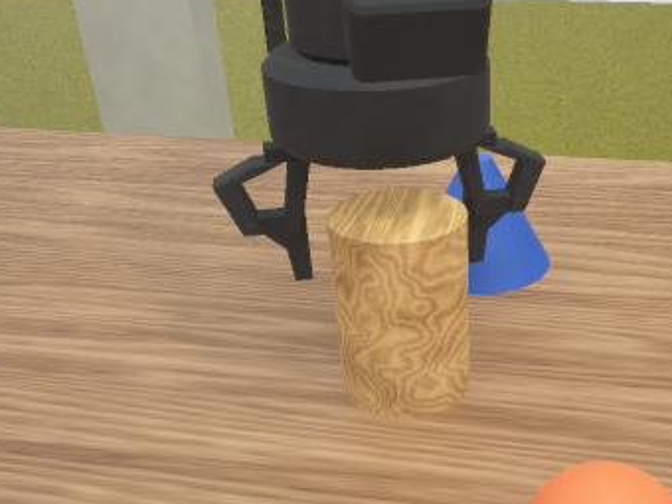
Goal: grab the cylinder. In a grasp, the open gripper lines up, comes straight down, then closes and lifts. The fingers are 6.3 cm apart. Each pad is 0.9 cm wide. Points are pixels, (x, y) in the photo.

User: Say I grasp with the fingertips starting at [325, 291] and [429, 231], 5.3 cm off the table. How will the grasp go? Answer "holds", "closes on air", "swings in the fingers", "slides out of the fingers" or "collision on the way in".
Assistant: holds
